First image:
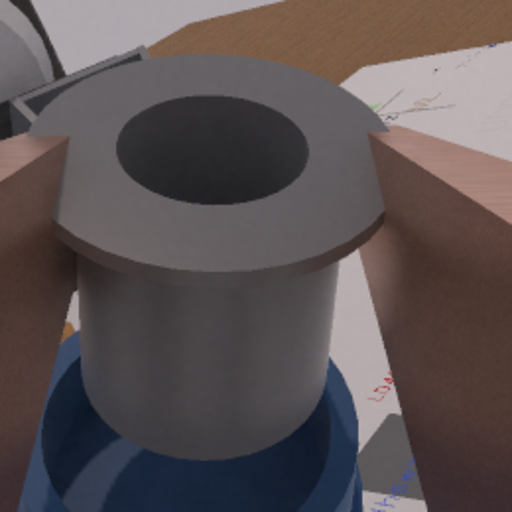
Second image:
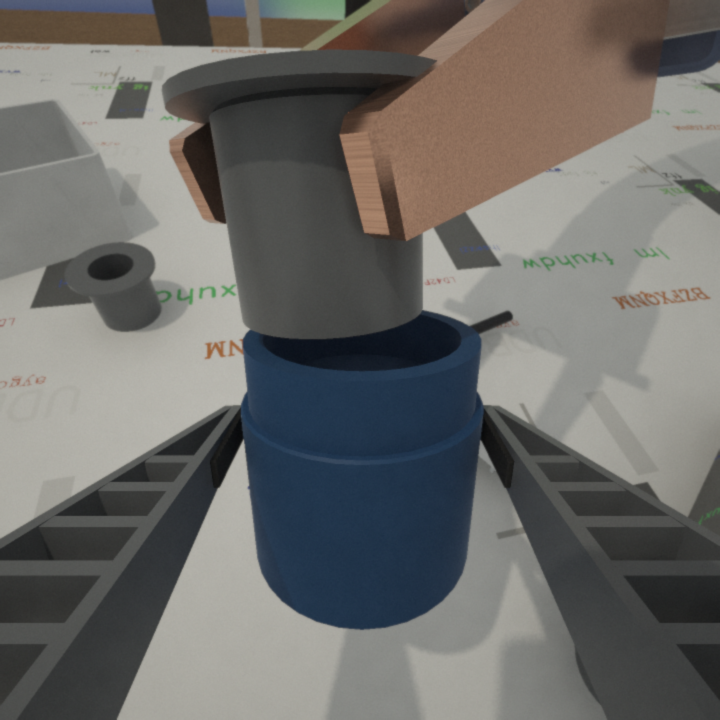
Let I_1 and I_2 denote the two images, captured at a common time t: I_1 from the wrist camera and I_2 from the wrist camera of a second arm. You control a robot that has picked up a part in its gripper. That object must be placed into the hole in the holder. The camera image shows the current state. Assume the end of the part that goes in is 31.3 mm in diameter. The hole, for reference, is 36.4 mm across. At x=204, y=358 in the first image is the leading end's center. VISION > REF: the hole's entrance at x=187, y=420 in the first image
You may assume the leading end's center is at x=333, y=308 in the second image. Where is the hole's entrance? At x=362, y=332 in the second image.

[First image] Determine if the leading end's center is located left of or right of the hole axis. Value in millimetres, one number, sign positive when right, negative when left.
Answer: 2.3
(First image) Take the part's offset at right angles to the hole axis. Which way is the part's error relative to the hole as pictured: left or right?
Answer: Right
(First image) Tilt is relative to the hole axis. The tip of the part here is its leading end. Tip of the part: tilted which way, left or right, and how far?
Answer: 2° to the left
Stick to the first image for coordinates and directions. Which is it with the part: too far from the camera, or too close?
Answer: Too far from the camera, 5.2 mm.
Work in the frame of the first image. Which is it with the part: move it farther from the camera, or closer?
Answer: Move it closer to the camera, 5.2 mm.
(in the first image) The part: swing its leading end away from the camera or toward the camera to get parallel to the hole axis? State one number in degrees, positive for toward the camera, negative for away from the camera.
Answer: -3
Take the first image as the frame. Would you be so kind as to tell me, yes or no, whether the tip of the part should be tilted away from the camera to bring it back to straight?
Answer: Yes
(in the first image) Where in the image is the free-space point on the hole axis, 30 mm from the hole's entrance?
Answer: x=184, y=241
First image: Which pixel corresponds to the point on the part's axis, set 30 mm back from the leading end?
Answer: x=212, y=166
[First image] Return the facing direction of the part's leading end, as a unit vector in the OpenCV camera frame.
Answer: [-0.05, 0.88, 0.48]
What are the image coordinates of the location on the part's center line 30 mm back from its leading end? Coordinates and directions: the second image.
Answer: x=318, y=115
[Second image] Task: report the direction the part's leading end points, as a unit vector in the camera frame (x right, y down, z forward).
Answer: [0.05, 0.93, 0.37]
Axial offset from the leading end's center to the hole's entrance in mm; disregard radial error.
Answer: 5.4 mm
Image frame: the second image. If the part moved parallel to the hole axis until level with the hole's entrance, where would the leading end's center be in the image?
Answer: x=334, y=337
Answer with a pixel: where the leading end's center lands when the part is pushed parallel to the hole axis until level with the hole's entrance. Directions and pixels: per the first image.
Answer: x=204, y=387
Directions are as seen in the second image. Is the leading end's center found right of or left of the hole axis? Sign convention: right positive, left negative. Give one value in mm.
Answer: -5.1
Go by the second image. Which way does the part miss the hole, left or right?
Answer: left
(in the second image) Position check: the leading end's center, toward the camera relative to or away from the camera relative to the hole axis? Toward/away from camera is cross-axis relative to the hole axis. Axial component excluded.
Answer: toward
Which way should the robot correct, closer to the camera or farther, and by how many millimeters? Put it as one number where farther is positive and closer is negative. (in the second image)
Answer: +2.5 mm
